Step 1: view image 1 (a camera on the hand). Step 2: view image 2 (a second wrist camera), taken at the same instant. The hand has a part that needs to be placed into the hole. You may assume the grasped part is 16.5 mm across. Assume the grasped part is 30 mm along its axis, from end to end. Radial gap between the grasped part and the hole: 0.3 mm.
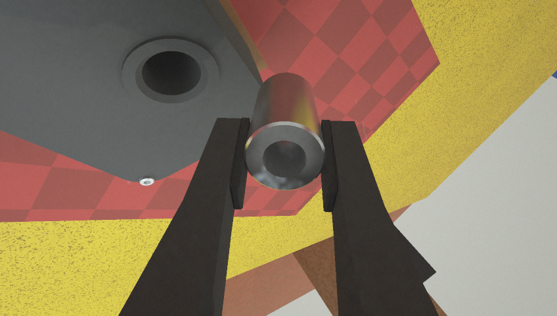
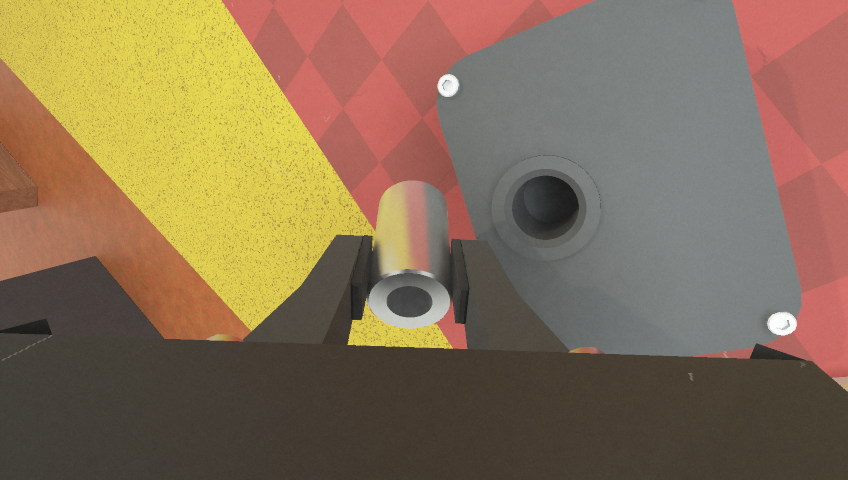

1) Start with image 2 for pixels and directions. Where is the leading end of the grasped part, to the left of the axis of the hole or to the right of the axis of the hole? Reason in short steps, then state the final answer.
Tip at [413, 209], hole at [544, 209]
Gap along the axis ≈ 19.0 mm
Pushed straight in, it lands at [437, 199]
Its miss has a component of 107.2 px left
Scale that way ≈ 3.68 px/mm
Offset = 107.2 / 3.68 = 29.1 mm
Answer: Left
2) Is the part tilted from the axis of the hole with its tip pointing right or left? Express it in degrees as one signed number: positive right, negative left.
-17
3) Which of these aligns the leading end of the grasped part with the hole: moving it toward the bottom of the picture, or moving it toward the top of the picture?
Down
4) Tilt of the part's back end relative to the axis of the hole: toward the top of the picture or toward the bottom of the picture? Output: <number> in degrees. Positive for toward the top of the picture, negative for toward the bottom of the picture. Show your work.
Tip at [413, 209]
20 mm back along its center line: [410, 266]
If it were straight, that would be at [378, 224]
The difference has a component of 43.4 px toward the bottom of the picture
At about 4.76 px/mm, that's 43.4 / 4.76 = 9.1 mm
Its back end leans asin(9.1 / 20) = 27° that way, so its tip points toward the top of the picture
Answer: -27
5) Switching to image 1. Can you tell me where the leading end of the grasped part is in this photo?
[286, 101]
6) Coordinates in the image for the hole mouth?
[173, 78]
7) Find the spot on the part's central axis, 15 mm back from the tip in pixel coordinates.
[285, 125]
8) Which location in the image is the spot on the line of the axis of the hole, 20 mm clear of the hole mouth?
[184, 130]
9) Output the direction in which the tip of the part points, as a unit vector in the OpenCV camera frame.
[0.03, -0.54, 0.84]
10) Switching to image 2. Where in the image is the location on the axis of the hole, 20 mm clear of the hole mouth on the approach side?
[536, 222]
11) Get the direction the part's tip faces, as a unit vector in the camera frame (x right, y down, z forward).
[0.01, -0.64, 0.77]
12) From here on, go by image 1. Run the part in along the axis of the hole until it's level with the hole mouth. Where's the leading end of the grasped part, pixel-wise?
[266, 57]
